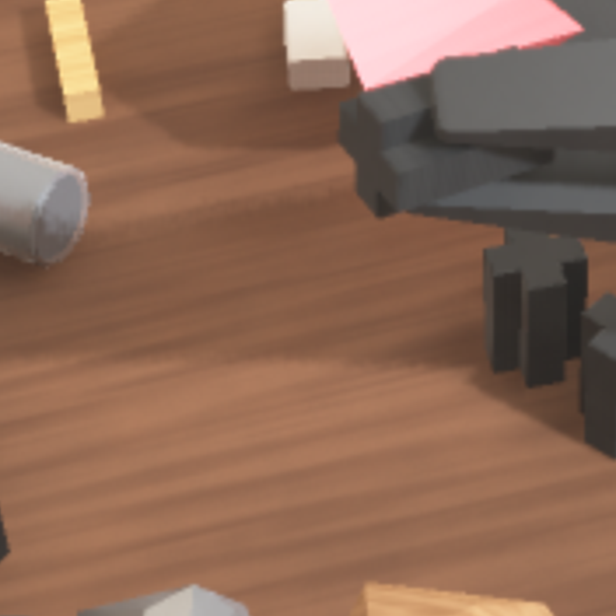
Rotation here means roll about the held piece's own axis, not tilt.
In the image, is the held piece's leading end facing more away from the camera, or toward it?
toward

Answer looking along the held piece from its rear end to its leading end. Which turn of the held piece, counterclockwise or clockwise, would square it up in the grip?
counterclockwise

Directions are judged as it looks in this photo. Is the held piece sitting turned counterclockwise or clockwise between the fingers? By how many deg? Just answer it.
counterclockwise, 24°
